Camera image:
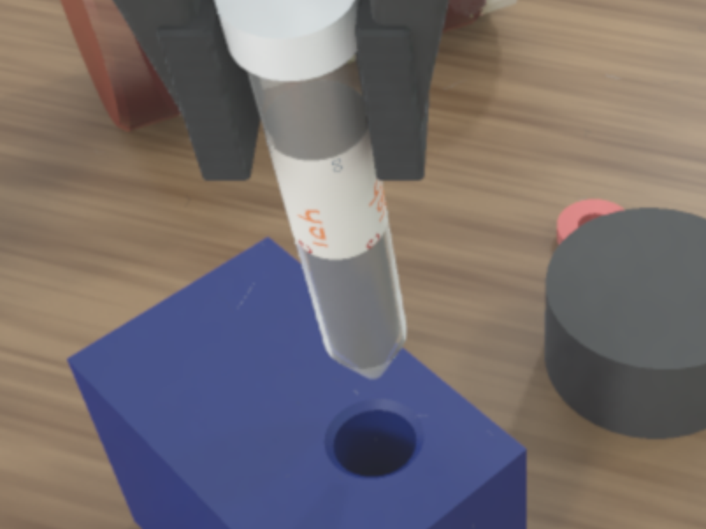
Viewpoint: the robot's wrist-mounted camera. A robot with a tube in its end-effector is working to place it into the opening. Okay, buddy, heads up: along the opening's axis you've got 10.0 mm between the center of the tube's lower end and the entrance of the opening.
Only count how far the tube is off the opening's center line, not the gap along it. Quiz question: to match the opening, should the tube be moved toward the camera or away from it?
Toward it
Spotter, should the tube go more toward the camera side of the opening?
Yes
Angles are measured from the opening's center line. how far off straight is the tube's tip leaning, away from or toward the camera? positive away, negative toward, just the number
+9°
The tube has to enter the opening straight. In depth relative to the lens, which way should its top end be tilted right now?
Away from the lens
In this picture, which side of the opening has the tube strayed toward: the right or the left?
It has strayed toward the right.
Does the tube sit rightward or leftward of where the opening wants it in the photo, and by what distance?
Rightward, 1.4 mm
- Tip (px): x=373, y=370
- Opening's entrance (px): x=374, y=437
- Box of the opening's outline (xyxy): [332, 405, 416, 472]
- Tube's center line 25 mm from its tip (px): x=353, y=281
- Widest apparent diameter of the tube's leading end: 20 px
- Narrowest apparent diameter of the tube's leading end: 17 px
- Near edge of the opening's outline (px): x=379, y=471
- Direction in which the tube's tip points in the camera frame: [0.01, 0.55, 0.84]
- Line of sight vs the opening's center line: 37 degrees
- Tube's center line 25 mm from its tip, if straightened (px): x=358, y=258
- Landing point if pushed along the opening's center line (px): x=379, y=409
